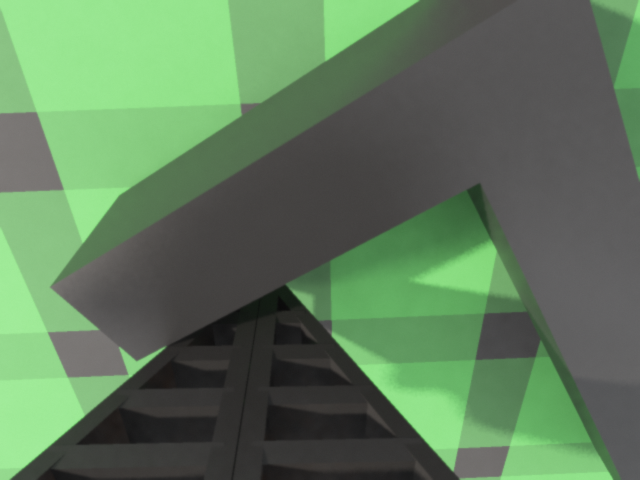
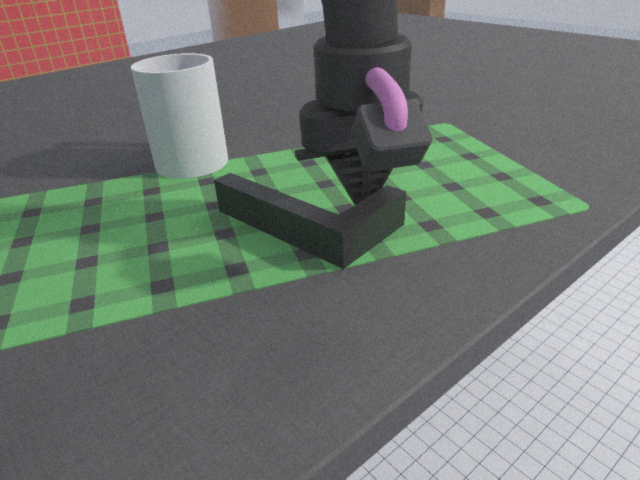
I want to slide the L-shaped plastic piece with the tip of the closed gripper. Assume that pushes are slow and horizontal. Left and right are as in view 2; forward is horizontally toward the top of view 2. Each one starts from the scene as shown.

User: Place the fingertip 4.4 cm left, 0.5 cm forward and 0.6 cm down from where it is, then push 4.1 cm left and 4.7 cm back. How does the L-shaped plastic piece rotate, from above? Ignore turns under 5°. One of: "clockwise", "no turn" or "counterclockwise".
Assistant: counterclockwise

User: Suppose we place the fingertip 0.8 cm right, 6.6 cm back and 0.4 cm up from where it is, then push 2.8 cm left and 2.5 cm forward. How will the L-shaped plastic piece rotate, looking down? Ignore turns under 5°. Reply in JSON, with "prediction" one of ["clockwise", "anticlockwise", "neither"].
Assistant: {"prediction": "neither"}

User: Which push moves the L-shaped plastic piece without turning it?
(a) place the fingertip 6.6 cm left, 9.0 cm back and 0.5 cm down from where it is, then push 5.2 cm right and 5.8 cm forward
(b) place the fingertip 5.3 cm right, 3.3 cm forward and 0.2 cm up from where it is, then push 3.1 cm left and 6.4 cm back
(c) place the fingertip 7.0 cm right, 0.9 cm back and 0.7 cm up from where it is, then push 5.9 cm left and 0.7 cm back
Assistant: (c)

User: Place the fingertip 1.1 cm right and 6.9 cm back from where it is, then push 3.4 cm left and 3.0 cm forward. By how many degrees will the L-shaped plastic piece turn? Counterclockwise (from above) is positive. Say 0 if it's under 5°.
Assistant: 0

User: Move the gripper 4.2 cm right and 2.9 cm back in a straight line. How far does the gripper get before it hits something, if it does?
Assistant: About 0.1 cm

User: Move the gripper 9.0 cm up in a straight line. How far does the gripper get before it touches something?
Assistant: All the way

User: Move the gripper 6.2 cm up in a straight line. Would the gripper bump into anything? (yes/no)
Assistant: no

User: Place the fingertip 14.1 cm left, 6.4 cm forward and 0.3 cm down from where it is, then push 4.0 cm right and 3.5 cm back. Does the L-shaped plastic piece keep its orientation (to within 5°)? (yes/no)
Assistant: yes

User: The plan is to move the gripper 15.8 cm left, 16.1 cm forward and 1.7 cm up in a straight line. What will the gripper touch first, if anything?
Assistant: The mug
